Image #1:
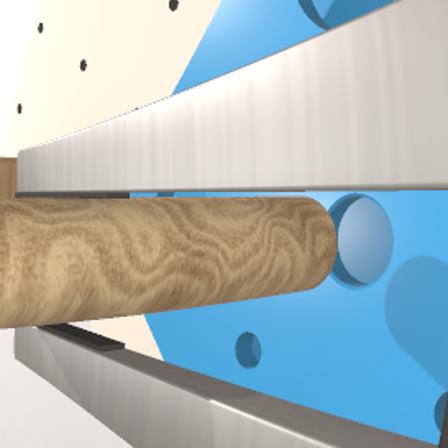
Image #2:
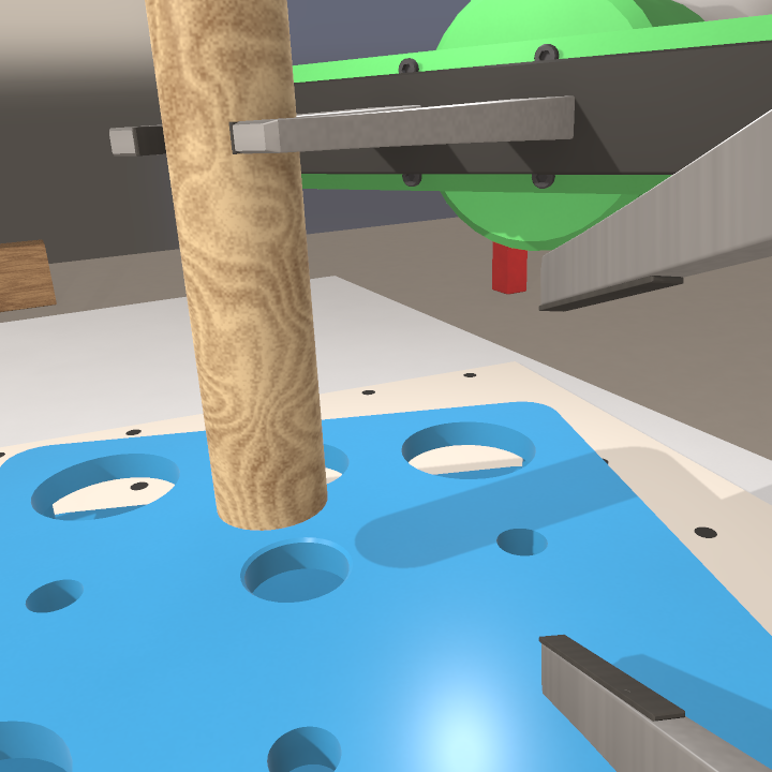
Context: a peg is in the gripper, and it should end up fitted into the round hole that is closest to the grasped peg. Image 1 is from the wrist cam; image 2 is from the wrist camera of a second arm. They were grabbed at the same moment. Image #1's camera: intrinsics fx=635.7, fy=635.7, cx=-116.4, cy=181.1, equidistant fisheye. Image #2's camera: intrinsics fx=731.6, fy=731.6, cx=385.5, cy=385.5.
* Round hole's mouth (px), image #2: (296, 567)
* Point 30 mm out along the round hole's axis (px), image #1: (272, 250)
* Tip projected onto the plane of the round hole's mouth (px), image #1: (341, 239)
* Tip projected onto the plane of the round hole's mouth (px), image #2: (281, 577)
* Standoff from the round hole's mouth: 15.9 mm
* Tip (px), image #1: (300, 243)
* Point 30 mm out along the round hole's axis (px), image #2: (282, 420)

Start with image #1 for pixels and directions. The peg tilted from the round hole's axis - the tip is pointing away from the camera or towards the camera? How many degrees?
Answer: 0 degrees
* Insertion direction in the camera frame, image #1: [0.97, 0.00, 0.25]

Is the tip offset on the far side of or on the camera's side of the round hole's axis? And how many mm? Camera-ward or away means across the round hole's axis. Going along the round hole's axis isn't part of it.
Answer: 3.8 mm to the far side

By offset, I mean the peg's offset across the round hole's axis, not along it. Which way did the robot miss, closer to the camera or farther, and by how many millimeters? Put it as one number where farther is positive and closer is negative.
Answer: +3.8 mm
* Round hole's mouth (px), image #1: (355, 241)
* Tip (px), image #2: (272, 501)
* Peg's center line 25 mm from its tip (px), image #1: (219, 250)
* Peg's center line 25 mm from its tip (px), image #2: (257, 366)

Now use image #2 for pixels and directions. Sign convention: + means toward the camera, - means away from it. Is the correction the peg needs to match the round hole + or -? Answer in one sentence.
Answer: The correction is -.
